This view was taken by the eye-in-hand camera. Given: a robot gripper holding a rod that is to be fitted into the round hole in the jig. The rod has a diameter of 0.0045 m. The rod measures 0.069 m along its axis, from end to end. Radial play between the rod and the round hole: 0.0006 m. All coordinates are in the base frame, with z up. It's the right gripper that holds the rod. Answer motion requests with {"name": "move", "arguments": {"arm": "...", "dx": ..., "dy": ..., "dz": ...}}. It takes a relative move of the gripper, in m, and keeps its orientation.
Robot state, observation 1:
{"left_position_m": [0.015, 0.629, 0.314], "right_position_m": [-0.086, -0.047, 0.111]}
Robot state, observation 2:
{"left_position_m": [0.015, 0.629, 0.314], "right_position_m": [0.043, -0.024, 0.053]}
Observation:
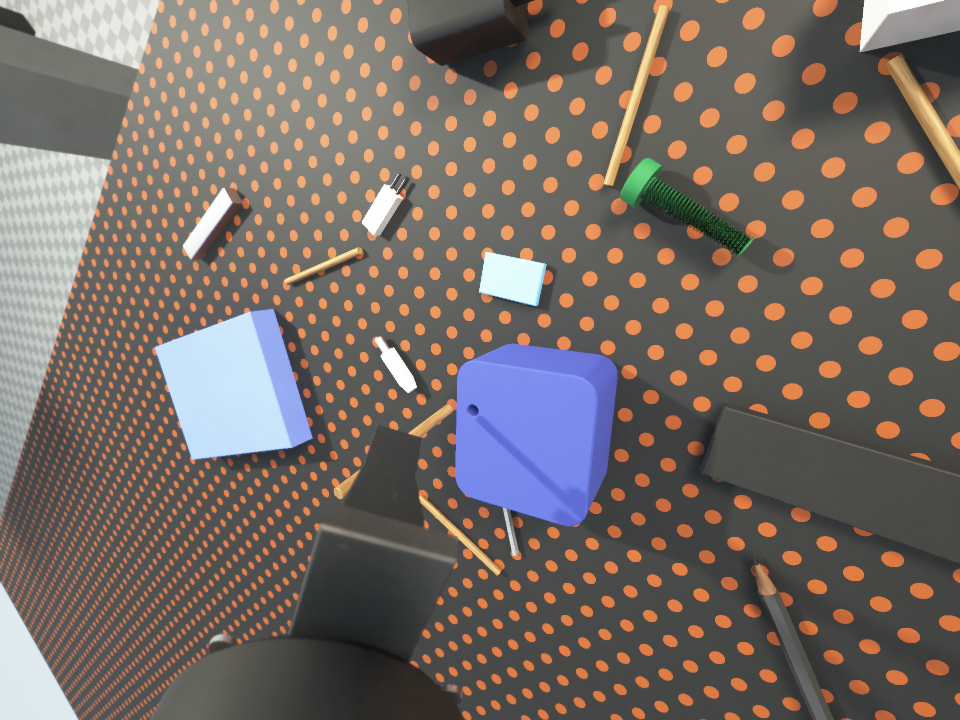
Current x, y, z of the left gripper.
[0.015, 0.629, 0.314]
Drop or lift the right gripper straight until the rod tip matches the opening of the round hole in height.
{"name": "move", "arguments": {"arm": "right", "dx": 0.000, "dy": 0.000, "dz": -0.009}}
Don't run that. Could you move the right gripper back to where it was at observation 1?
{"name": "move", "arguments": {"arm": "right", "dx": -0.129, "dy": -0.023, "dz": 0.058}}
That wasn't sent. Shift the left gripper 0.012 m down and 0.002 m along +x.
{"name": "move", "arguments": {"arm": "left", "dx": 0.002, "dy": 0.000, "dz": -0.012}}
